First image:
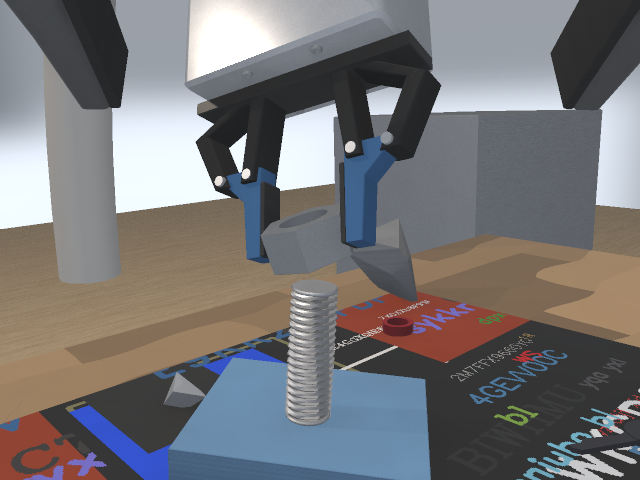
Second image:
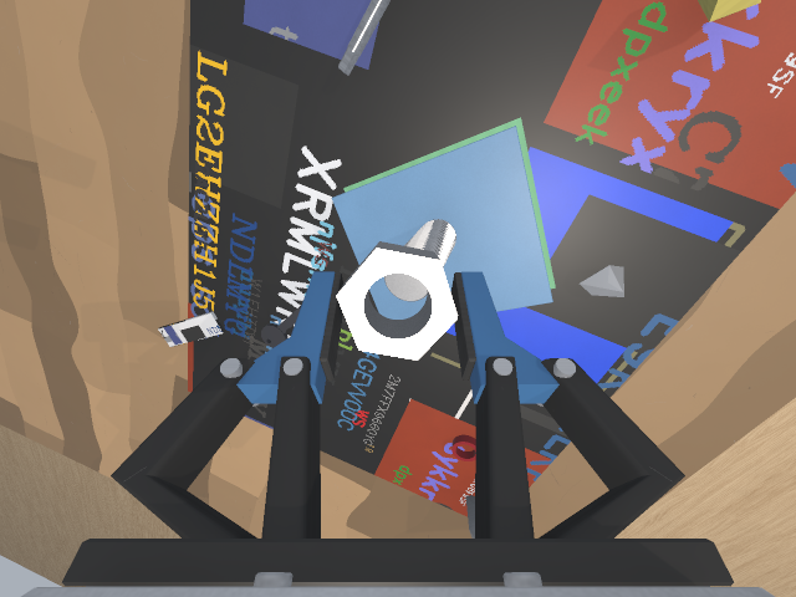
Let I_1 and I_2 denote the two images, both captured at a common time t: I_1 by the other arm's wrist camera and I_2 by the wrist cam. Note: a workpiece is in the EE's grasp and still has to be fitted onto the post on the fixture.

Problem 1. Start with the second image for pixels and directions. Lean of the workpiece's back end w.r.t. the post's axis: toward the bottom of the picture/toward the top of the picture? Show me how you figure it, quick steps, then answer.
Leading end at (398, 292)
10 mm back along its center line: (398, 300)
If it were straight, that would be at (388, 305)
The difference has a component of 5.2 px toward the top of the picture
At about 2.78 px/mm, that's 5.2 / 2.78 = 1.9 mm
Its back end leans asin(1.9 / 10) = 11° that way, so its leading end points toward the bottom of the picture
=> Up
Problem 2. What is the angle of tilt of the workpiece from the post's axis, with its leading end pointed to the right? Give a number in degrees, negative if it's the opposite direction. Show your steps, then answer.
Leading end at (398, 292)
10 mm back along its center line: (398, 300)
If it were straight, that would be at (388, 305)
The difference has a component of 9.0 px to the right
At about 3.02 px/mm, that's 9.0 / 3.02 = 3.0 mm
Its back end leans asin(3.0 / 10) = 17° that way, so its leading end points to the left
=> -17
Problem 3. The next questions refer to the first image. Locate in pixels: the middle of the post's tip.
(314, 286)
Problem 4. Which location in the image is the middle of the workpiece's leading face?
(316, 258)
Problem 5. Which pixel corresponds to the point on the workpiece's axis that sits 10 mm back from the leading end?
(308, 235)
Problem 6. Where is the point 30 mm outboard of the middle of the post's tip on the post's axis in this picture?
(318, 213)
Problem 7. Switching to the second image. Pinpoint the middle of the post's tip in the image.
(407, 279)
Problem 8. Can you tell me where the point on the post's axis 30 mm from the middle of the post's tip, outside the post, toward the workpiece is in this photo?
(379, 318)
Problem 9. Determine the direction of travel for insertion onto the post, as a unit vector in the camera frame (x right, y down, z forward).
[0.30, -0.43, 0.85]
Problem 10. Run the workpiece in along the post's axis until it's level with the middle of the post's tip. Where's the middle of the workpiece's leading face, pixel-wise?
(407, 279)
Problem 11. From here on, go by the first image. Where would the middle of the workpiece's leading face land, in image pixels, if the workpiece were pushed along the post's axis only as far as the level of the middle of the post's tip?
(314, 286)
